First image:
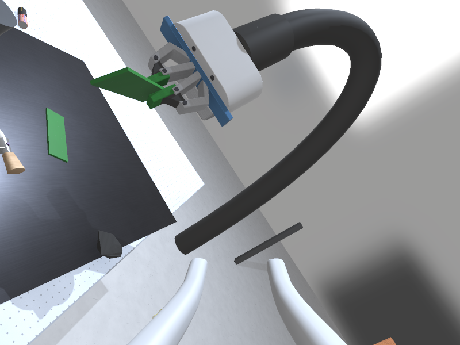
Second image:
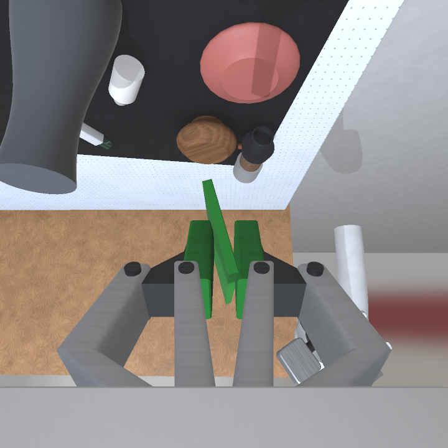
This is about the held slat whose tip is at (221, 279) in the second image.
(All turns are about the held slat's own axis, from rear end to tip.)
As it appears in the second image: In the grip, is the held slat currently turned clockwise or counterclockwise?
counterclockwise
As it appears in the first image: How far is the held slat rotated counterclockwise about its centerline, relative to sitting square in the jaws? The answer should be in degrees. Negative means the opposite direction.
-15
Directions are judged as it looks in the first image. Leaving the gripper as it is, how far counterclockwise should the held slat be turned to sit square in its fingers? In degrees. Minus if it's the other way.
15
